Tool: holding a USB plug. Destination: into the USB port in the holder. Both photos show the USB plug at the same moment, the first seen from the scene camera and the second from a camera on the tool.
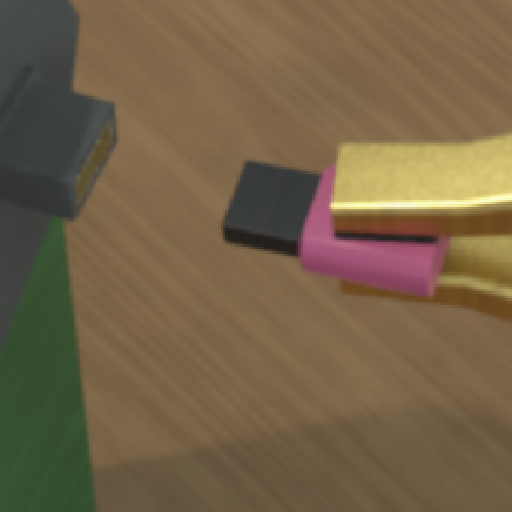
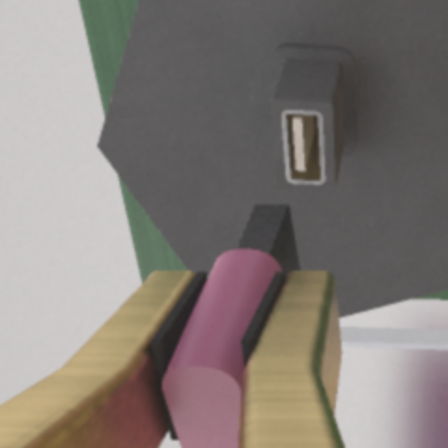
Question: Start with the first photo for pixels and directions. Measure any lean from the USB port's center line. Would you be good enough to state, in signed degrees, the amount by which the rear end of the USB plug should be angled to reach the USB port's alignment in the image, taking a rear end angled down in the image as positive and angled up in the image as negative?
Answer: +4°
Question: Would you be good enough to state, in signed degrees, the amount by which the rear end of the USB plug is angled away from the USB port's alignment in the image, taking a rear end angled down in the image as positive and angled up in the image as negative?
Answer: -4°
